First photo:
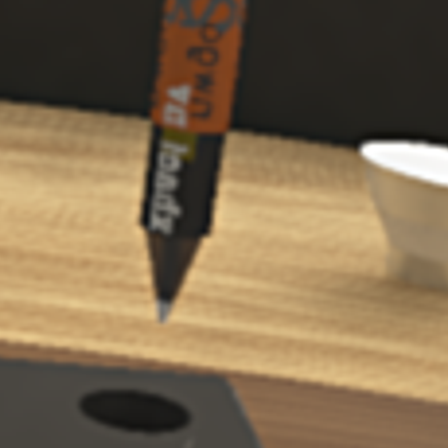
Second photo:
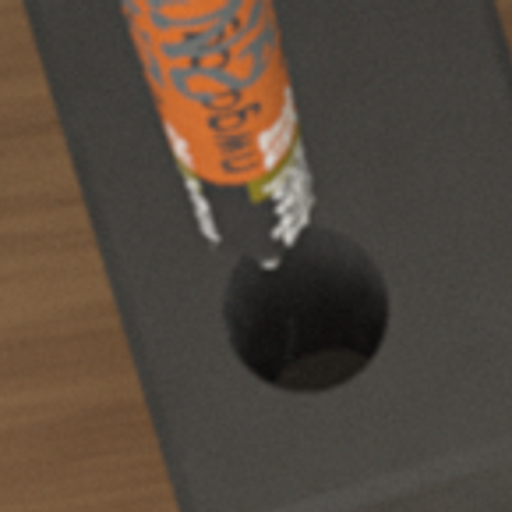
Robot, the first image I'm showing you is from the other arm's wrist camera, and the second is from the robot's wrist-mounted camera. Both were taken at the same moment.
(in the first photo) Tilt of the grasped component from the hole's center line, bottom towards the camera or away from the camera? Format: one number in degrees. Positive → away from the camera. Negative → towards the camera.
0
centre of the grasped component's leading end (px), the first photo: [161, 322]
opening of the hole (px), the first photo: [135, 410]
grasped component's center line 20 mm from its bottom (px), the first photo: [180, 187]
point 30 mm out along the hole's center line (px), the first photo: [162, 211]
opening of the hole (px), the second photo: [306, 309]
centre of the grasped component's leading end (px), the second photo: [271, 261]
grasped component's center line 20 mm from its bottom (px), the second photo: [244, 168]
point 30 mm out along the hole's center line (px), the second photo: [273, 181]
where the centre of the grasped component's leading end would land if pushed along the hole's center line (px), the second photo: [286, 315]
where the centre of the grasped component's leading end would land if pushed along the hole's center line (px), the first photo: [149, 411]
